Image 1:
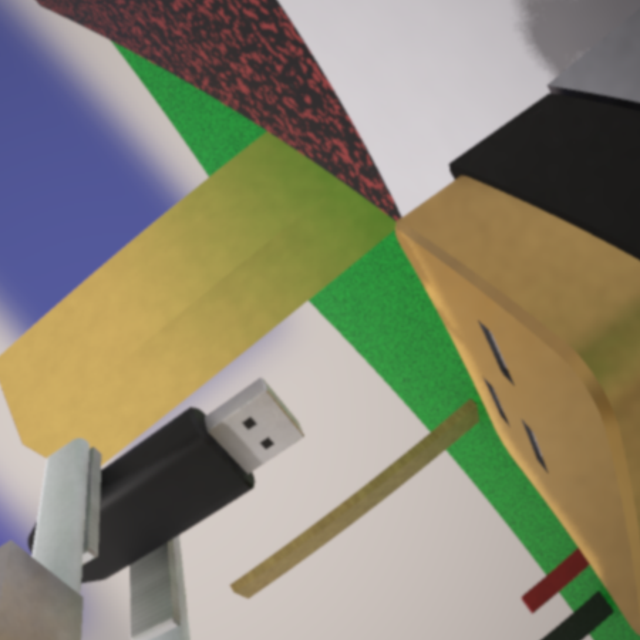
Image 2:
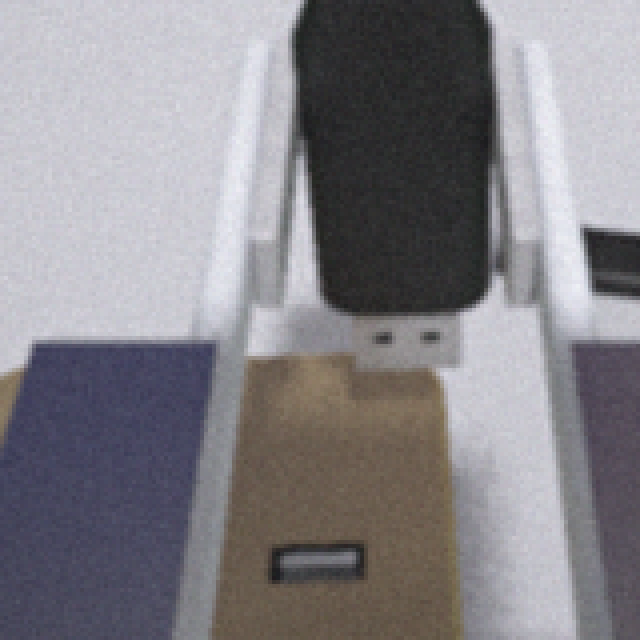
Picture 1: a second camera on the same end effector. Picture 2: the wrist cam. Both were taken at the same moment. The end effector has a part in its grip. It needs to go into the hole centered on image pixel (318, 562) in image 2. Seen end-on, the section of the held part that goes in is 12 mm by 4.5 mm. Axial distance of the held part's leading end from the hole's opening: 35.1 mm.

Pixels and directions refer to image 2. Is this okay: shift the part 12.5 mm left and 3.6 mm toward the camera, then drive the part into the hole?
Yes. It's already straight, so go ahead.
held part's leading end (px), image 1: (283, 406)
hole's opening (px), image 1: (496, 353)
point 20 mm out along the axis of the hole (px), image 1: (400, 419)
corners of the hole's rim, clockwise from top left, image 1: (477, 319), (491, 331), (515, 387), (501, 373)
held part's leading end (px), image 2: (408, 353)
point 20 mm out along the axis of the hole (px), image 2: (308, 470)
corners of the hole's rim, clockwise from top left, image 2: (270, 545), (366, 541), (367, 580), (267, 584)
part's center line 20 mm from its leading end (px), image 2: (402, 231)
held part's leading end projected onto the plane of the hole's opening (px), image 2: (412, 525)
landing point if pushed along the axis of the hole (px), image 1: (458, 286)

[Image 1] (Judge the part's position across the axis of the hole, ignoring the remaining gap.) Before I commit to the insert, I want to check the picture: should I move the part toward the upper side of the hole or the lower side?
Move it toward the lower side in the picture.

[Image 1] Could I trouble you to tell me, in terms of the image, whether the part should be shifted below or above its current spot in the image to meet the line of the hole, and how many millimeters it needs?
Below, 12.5 mm
